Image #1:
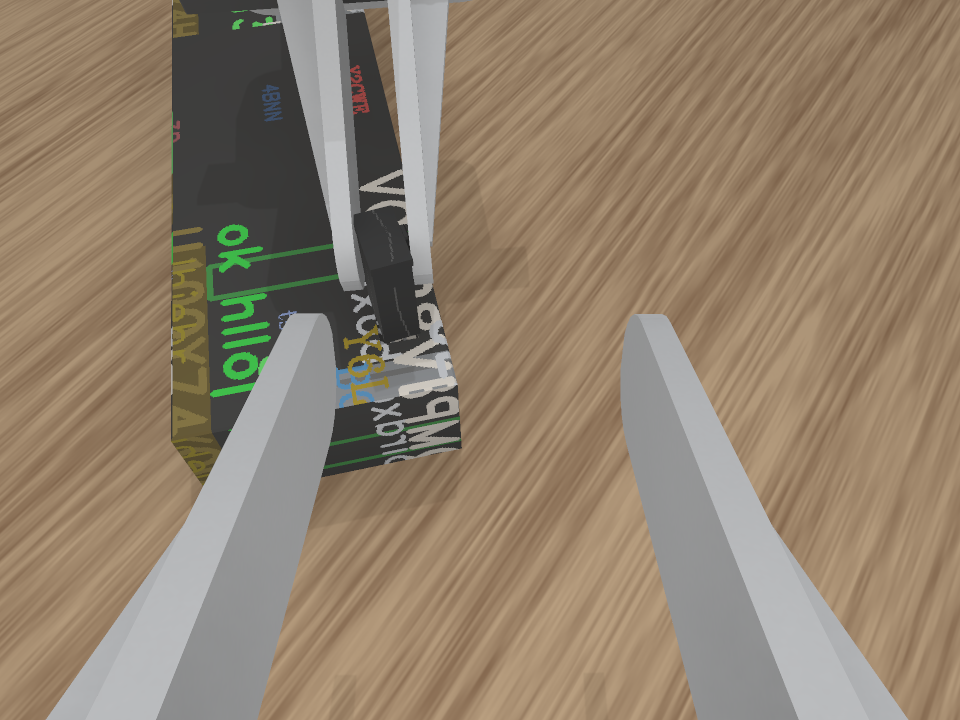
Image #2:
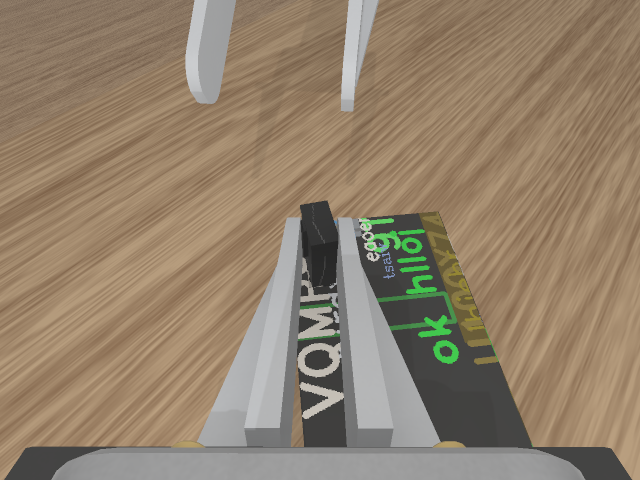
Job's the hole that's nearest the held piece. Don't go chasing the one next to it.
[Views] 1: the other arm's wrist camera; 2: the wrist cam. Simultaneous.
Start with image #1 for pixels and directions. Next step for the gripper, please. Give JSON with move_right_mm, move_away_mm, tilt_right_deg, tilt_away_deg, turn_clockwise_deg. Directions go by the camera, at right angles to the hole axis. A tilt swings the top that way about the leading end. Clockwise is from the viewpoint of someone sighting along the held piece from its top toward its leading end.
{"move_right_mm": 0.0, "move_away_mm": 0.0, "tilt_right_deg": 0, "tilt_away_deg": 0, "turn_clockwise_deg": 7}
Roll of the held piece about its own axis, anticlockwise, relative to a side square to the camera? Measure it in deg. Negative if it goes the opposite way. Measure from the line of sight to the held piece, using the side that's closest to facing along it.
8
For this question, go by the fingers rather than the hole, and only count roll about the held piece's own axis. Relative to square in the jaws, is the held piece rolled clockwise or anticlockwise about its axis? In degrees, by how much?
Anticlockwise, 13 degrees
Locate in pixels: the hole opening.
[394, 315]
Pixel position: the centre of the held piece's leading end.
[394, 315]
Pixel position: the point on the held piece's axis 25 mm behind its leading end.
[381, 242]
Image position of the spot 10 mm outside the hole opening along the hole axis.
[389, 288]
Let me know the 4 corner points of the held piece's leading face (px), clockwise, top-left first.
[368, 296], [402, 287], [420, 334], [385, 344]
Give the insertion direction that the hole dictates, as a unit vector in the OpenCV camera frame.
[0.01, 0.57, 0.82]
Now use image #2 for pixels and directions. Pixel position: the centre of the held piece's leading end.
[319, 268]
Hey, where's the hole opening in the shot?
[319, 268]
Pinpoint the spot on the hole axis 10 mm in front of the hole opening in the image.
[319, 252]
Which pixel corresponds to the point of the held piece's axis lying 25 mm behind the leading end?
[319, 225]
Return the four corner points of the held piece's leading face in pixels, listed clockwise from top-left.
[303, 253], [325, 249], [335, 283], [312, 287]
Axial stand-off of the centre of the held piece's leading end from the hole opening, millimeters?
0.2 mm
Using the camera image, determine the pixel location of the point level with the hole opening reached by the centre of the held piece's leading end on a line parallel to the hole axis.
[319, 268]
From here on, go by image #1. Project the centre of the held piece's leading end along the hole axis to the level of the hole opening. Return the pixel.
[394, 315]
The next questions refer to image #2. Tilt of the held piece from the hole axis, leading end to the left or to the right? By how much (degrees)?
0 degrees
